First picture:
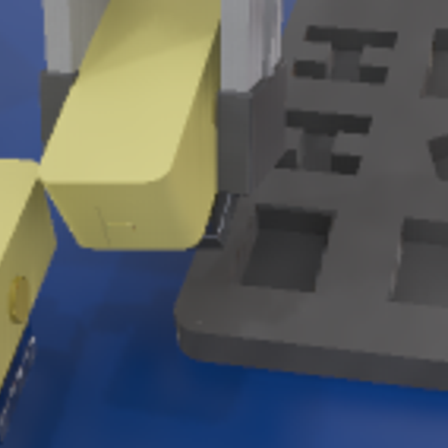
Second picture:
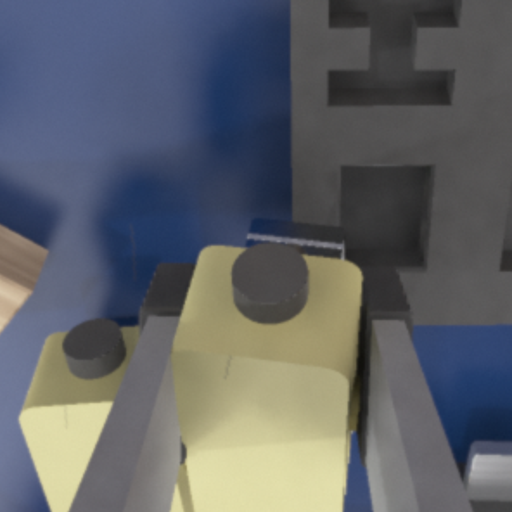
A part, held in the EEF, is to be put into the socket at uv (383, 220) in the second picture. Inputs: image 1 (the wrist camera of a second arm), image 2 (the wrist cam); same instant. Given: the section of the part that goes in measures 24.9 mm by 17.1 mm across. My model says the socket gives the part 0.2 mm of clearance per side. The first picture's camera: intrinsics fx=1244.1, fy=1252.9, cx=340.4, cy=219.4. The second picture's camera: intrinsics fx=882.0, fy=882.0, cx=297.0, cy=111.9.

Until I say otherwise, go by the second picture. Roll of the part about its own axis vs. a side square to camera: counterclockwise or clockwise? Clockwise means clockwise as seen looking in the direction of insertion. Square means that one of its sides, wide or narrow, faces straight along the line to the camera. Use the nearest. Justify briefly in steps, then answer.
Across its tip, its midline runs from [257, 259] to [341, 268]
Square to the camera, that would run from [257, 255] to [341, 272]
So it's rolled about 7° counterclockwise
Answer: counterclockwise
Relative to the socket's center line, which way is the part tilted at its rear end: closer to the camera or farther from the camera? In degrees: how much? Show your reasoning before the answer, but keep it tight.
Tip at [299, 264]
30 mm back along its center line: [272, 404]
If it were straight, that would be at [300, 382]
The difference has a component of 23.9 px farther from the camera
At about 4.37 px/mm, that's 23.9 / 4.37 = 5.5 mm
Its rear end leans asin(5.5 / 30) = 11° that way, so its tip points closer to the camera
Answer: farther, 11°
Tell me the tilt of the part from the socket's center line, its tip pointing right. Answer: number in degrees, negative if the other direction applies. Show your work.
Tip at [299, 264]
30 mm back along its center line: [272, 404]
If it were straight, that would be at [300, 382]
The difference has a component of 31.3 px left
At about 6.08 px/mm, that's 31.3 / 6.08 = 5.1 mm
Its rear end leans asin(5.1 / 30) = 10° that way, so its tip points right
Answer: 10
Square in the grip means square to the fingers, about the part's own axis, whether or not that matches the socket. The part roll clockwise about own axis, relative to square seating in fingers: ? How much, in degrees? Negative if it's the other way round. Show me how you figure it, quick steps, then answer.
Across its tip, its midline runs from [257, 259] to [341, 268]
Square in the fingers, that would run from [257, 258] to [341, 269]
So it's rolled about 2° counterclockwise
Answer: -2
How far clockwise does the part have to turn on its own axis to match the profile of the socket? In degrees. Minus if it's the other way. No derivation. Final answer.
-1
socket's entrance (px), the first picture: [283, 245]
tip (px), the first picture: [200, 204]
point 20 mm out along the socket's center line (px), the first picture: [278, 173]
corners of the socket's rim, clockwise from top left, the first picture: [257, 204], [333, 212], [311, 290], [230, 281]
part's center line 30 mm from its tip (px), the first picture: [155, 106]
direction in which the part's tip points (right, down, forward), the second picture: [0.15, -0.65, 0.75]
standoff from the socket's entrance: 11.0 mm
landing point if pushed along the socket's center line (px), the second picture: [299, 229]
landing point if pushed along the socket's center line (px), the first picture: [205, 243]
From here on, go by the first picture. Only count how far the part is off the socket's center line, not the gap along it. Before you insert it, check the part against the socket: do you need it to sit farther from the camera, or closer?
Closer
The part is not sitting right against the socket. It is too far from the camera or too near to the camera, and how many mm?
Too far from the camera, by 3.2 mm.
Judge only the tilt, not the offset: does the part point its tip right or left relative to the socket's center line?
right
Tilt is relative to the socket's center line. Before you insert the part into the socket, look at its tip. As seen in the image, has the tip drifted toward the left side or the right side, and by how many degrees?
The right side, 12 degrees
